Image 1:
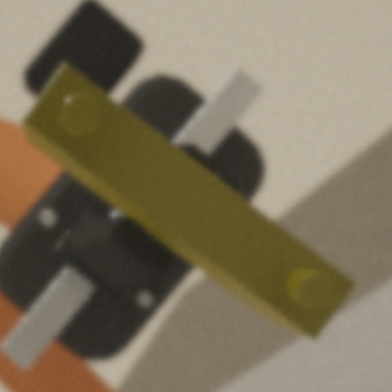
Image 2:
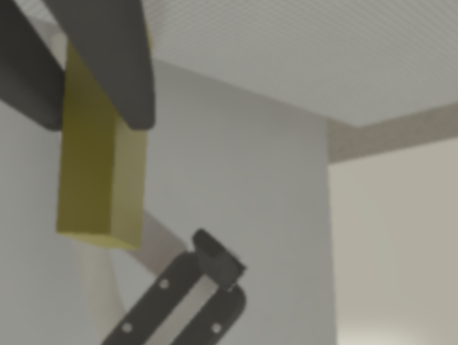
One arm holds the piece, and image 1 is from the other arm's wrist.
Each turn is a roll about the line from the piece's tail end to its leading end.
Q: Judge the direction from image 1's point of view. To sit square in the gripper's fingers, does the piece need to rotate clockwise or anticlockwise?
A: clockwise
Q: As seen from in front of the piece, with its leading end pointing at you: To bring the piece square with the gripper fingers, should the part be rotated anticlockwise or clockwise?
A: clockwise
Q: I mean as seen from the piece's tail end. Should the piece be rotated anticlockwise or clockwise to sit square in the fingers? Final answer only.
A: anticlockwise
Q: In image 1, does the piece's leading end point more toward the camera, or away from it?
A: toward
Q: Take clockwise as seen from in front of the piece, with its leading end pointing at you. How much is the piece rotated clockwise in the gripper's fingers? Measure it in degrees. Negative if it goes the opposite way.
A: -4
